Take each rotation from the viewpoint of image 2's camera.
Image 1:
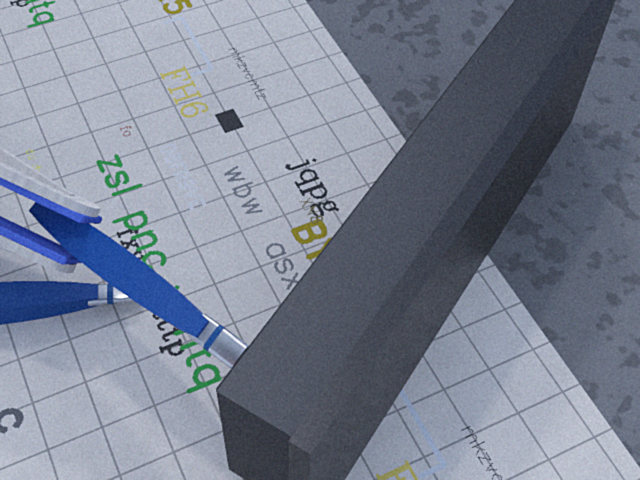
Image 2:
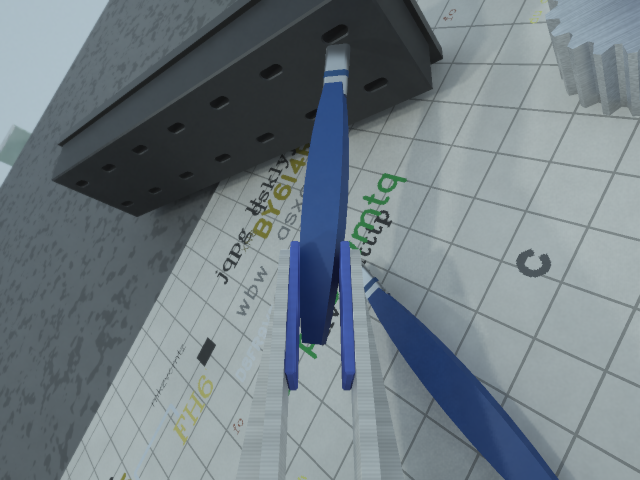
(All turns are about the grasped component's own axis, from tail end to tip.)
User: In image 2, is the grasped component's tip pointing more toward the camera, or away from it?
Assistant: away
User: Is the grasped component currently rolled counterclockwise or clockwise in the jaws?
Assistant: counterclockwise
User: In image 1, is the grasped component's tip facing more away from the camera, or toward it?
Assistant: toward
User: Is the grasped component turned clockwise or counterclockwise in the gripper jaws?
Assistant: counterclockwise
